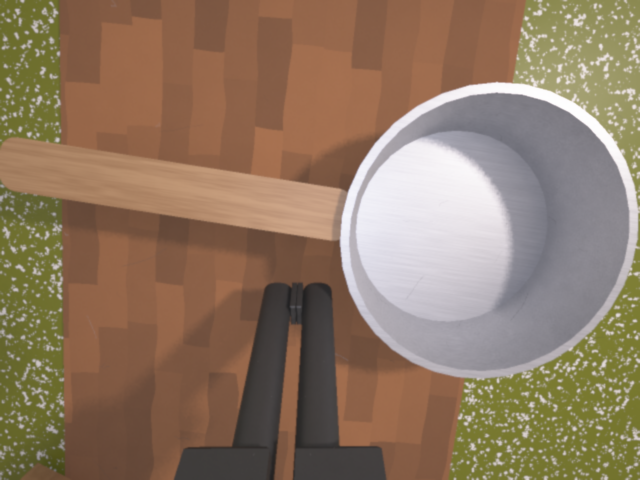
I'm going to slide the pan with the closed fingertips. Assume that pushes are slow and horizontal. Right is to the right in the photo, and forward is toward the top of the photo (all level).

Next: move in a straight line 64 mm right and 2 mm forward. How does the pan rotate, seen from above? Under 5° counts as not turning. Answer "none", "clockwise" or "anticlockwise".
anticlockwise

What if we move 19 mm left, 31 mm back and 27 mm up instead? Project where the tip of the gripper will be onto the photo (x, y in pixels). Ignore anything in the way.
(248, 383)

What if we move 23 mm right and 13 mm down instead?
(343, 283)

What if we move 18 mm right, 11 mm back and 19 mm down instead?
(333, 301)

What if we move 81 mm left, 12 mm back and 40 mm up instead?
(71, 354)

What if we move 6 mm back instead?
(298, 301)
